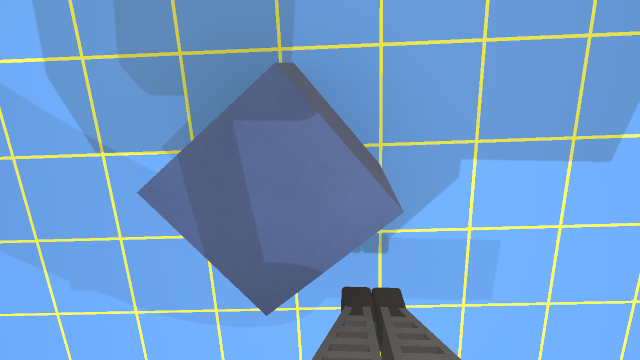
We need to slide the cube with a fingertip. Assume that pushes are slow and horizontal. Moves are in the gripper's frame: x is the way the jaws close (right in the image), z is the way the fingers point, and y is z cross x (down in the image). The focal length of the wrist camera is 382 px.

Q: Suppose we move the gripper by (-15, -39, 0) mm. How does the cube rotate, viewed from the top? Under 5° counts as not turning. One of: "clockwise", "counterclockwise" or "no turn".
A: counterclockwise

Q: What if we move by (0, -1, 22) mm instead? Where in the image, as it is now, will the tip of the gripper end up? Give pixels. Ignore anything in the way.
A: (365, 266)

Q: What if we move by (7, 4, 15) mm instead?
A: (384, 287)

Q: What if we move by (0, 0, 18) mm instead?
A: (365, 272)

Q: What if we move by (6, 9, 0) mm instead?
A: (386, 322)

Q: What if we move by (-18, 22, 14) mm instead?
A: (320, 325)
